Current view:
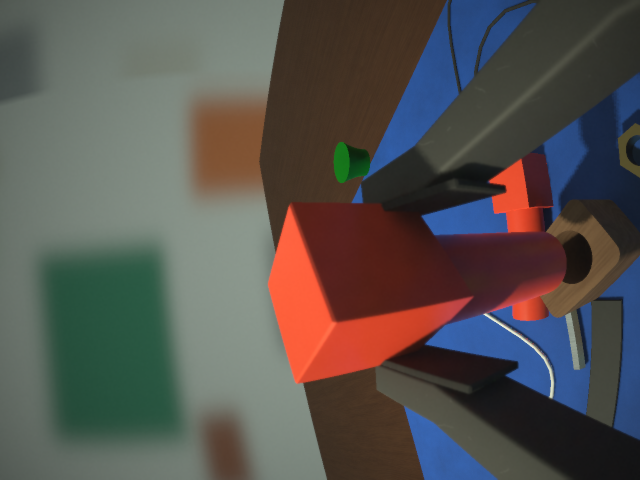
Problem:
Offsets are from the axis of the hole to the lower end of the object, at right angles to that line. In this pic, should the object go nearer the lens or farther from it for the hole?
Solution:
Farther
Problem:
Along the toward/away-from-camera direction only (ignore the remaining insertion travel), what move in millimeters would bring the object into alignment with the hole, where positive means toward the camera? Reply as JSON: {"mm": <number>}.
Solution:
{"mm": -4}
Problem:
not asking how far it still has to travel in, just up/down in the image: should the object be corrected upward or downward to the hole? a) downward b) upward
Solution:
a
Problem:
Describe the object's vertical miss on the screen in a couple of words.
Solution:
Too far up
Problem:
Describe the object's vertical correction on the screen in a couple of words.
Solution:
Move it down
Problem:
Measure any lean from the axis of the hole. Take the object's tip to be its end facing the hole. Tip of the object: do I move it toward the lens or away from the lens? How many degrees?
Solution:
Toward the lens, 6°
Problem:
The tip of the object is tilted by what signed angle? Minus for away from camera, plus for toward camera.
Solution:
-6°
